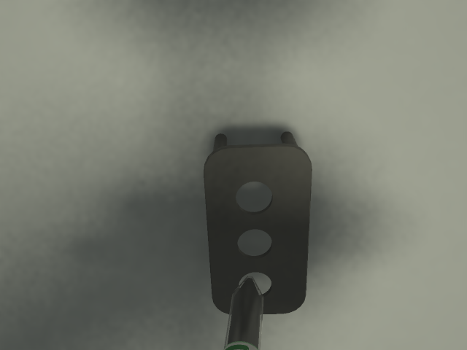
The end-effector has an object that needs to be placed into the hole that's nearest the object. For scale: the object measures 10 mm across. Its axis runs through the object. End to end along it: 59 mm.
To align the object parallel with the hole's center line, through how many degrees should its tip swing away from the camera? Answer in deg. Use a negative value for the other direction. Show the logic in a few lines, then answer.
If it were straight, the object would be seen about 38° from end-on
It's seen about 42° from end-on
Its tail end leans 42 - 38 = 4° away from the camera, so its tip points toward the camera
So: 4
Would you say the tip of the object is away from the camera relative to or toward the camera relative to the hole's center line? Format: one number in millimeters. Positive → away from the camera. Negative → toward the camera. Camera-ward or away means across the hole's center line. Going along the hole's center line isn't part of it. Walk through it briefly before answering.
Tip at (249, 278), hole at (254, 244)
Gap along the axis ≈ 17.4 mm
Pushed straight in, it lands at (247, 249)
Its miss has a component of 4.4 px away from the camera
Scale that way ≈ 2.25 px/mm
Offset = 4.4 / 2.25 = 2.0 mm
So: 2.0
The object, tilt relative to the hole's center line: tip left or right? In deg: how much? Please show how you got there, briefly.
Tip at (249, 278)
20 mm back along its center line: (244, 326)
If it were straight, that would be at (252, 322)
The difference has a component of 7.9 px left
At about 3.46 px/mm, that's 7.9 / 3.46 = 2.3 mm
Its tail end leans asin(2.3 / 20) = 7° that way, so its tip points right
So: Right, 7°
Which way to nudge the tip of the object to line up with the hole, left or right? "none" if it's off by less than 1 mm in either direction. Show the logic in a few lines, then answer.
Tip at (249, 278), hole at (254, 244)
Gap along the axis ≈ 17.4 mm
Pushed straight in, it lands at (247, 249)
Its miss has a component of 7.2 px left
Scale that way ≈ 2.65 px/mm
Offset = 7.2 / 2.65 = 2.7 mm
So: Right
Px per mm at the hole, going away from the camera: 2.3
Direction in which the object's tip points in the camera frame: [0.11, -0.45, 0.89]
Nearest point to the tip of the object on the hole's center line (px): (257, 273)
